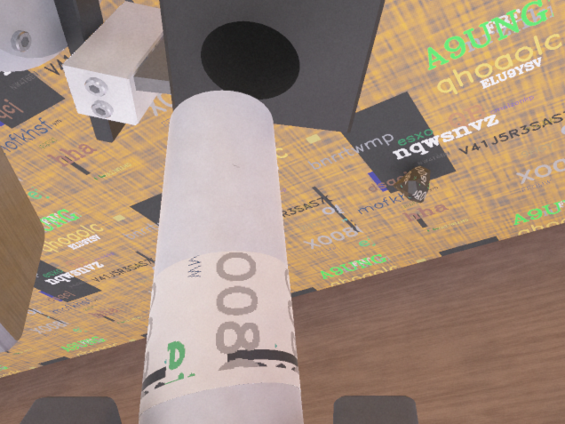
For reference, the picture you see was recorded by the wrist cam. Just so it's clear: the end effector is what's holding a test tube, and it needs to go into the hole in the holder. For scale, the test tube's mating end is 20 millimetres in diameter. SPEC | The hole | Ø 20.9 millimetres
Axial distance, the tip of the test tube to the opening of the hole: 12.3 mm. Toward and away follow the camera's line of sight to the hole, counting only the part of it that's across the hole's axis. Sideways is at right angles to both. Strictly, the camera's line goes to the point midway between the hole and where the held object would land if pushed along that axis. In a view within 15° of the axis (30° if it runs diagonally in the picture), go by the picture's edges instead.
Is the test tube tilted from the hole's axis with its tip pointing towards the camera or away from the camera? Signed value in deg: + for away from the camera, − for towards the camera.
0
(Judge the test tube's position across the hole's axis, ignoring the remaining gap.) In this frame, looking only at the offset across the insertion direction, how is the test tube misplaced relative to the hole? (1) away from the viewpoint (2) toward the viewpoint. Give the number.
1
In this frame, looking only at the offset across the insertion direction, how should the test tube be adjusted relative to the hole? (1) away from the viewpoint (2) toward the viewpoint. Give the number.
2
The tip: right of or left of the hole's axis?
left
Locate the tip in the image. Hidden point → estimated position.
(222, 122)
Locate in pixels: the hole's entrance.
(250, 63)
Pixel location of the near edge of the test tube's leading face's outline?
(230, 91)
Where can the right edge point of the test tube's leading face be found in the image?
(266, 126)
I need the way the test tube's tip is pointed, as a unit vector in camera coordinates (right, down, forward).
[-0.19, -0.73, 0.66]
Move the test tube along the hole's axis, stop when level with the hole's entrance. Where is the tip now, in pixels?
(233, 83)
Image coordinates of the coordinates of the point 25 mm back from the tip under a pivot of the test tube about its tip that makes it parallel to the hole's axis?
(192, 231)
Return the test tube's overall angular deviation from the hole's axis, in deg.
11
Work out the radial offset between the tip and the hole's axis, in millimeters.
7
